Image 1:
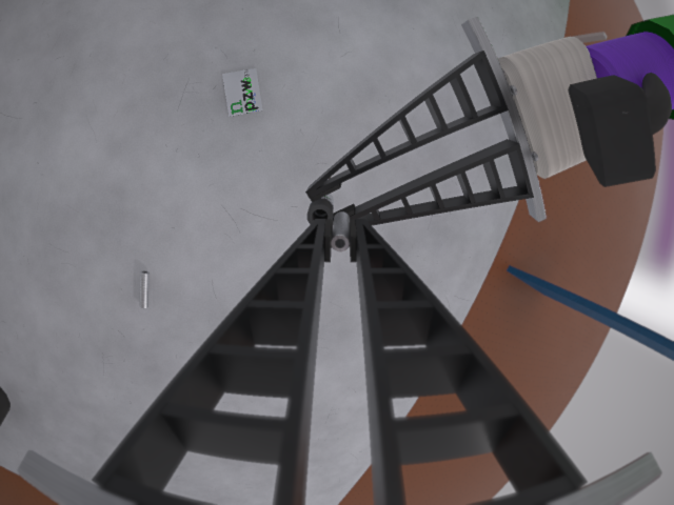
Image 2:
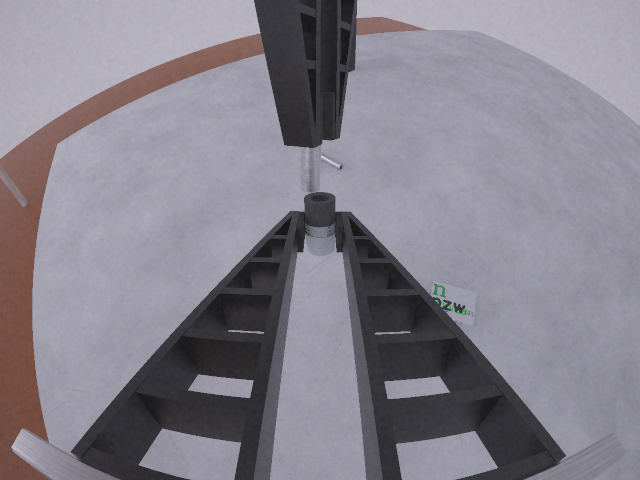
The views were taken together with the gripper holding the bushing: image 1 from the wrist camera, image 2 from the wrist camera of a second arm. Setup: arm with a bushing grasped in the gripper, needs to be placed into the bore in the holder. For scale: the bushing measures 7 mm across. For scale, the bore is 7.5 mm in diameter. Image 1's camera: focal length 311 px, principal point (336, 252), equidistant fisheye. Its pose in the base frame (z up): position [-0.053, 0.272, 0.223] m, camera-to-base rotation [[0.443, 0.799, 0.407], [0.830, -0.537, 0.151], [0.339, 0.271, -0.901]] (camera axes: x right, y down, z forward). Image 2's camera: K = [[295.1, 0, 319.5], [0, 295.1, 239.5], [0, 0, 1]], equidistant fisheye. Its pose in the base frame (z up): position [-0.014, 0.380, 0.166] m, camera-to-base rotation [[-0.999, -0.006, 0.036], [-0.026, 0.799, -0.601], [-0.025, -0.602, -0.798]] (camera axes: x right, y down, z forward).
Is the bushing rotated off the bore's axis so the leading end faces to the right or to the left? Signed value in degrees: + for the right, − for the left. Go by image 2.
-2.8
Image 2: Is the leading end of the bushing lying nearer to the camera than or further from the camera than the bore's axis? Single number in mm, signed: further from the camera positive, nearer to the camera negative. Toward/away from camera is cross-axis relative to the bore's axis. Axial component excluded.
-10
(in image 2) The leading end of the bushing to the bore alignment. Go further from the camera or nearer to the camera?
further
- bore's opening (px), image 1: (319, 216)
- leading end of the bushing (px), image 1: (341, 219)
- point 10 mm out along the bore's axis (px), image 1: (318, 224)
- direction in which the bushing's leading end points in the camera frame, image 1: [0.04, -0.42, 0.91]
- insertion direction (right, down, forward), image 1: [0.01, -0.46, 0.89]
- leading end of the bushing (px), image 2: (310, 188)
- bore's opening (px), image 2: (319, 197)
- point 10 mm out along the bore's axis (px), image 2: (319, 173)
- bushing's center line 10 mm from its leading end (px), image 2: (310, 162)
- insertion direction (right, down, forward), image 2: [0.01, 0.87, 0.50]
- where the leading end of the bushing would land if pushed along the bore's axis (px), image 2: (310, 207)
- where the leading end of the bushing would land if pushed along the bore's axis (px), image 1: (341, 213)
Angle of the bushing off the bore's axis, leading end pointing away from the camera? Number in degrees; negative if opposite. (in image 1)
2.2
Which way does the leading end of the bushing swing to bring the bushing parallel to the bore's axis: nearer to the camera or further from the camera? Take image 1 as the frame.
nearer
